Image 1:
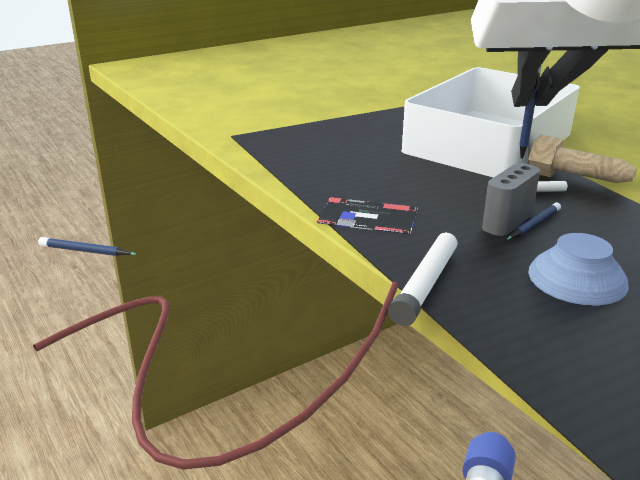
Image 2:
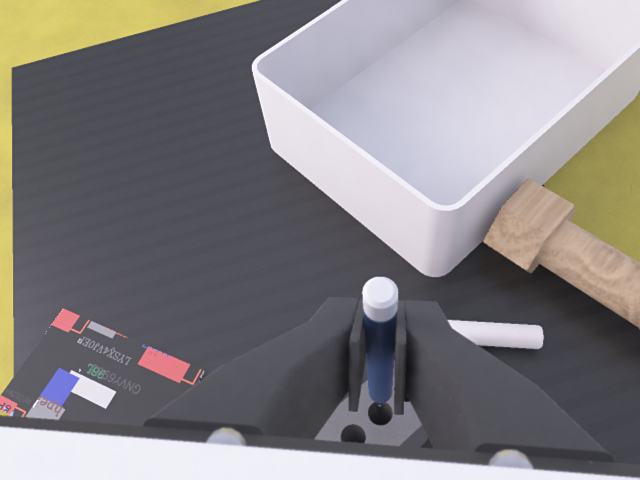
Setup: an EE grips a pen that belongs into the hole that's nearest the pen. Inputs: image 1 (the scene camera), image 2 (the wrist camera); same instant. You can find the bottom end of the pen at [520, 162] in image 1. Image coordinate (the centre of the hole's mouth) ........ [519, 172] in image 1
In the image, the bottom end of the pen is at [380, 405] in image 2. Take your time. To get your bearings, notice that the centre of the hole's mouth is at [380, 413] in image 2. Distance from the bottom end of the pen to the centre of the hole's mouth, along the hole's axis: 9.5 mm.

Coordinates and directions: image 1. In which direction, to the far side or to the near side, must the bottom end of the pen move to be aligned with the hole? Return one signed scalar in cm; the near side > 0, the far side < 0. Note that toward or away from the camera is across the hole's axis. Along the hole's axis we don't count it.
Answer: +0.01

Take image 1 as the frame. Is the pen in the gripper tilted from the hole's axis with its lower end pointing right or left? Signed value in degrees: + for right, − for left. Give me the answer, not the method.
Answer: 0
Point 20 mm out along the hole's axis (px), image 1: [522, 151]
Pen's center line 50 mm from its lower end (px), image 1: [529, 107]
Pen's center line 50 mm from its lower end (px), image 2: [380, 354]
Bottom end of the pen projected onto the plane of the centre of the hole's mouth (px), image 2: [380, 412]
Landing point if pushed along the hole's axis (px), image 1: [519, 172]
